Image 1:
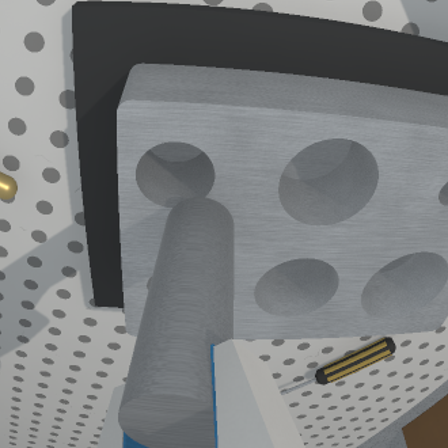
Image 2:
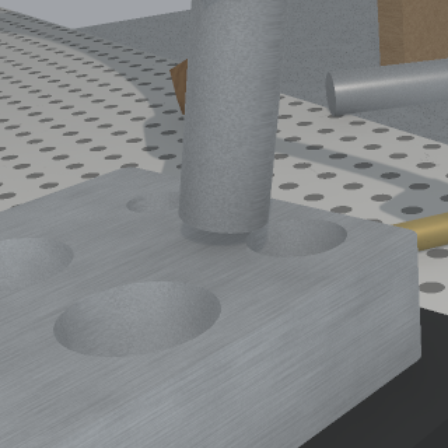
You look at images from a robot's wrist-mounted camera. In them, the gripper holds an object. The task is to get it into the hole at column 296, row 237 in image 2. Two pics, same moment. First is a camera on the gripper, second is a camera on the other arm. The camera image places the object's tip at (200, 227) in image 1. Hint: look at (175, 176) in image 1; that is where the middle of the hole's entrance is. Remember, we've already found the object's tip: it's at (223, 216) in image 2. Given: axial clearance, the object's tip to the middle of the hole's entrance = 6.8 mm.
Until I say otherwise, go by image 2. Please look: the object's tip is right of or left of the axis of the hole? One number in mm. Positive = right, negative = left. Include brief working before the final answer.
Tip at (223, 216), hole at (296, 237)
Gap along the axis ≈ 6.8 mm
Pushed straight in, it lands at (225, 236)
Its miss has a component of 70.1 px left
Scale that way ≈ 3.32 px/mm
Offset = 70.1 / 3.32 = 21.1 mm
So: -21.1
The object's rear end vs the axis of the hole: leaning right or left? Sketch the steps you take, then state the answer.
Tip at (223, 216)
50 mm back along its center line: (236, 53)
If it were straight, that would be at (206, 52)
The difference has a component of 29.7 px right
At about 3.52 px/mm, that's 29.7 / 3.52 = 8.4 mm
Its rear end leans asin(8.4 / 50) = 10° that way, so its tip points left
So: Right
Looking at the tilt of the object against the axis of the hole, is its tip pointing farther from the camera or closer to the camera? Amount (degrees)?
Farther, 1°
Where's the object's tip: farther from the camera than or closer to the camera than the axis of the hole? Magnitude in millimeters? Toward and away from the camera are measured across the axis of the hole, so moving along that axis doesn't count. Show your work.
Image 2: tip at (223, 216), hole at (296, 237)
Image 1: tip at (200, 227), hole at (175, 176)
Let g be the gap along the axis, d the offset away from image 2's camera, and s the offset to the right in image 2
s ≈ -21.2 mm
In image 2 it looks 8.0 mm out along the axis: 0.93 g + 0.37 d + 0.01 s = 8.0
In image 1 it looks 10.6 mm across the axis (right is positive): -0.72 d - 0.69 s = 10.6
Solving: g = 6.6 mm, d = 5.6 mm
So: Farther, 5.6 mm
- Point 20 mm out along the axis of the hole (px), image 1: (174, 208)
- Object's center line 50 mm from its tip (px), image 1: (189, 313)
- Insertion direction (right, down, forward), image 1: [-0.03, -0.58, 0.81]
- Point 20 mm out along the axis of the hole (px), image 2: (291, 173)
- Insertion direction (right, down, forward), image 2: [0.07, 0.94, 0.33]
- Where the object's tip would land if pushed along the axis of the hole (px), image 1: (199, 216)
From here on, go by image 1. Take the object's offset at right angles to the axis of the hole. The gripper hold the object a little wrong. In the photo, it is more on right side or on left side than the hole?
Right side
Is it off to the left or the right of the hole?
right
